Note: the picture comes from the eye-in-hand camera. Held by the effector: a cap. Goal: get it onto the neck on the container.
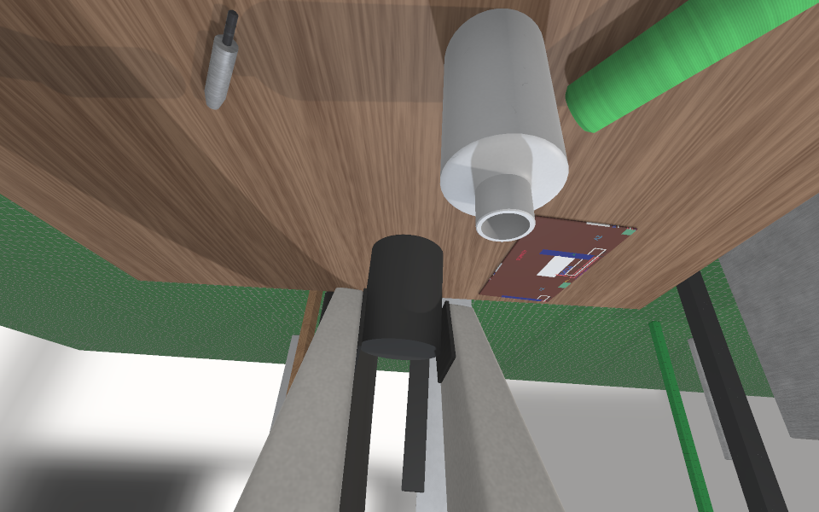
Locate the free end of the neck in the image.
(505, 227)

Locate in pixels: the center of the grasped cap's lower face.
(407, 253)

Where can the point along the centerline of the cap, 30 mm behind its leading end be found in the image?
(399, 349)

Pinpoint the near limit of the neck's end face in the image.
(509, 209)

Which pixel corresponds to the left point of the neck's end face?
(475, 227)

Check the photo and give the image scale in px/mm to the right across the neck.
3.5

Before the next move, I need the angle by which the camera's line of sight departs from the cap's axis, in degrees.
61°

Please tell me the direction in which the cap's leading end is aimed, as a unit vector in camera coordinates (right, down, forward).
[0.07, -0.87, 0.49]

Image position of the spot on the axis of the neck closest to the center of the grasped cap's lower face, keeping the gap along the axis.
(506, 243)

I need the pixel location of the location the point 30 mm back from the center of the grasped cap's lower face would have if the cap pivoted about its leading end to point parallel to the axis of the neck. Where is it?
(399, 349)

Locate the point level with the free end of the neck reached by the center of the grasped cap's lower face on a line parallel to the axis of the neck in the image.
(408, 238)

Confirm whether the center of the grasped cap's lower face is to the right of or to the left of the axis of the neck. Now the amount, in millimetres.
Left, 29.2 mm

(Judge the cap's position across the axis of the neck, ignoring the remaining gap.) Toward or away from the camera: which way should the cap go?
Toward the camera

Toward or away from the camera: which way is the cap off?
Away from the camera

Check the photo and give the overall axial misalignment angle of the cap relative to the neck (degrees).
0°
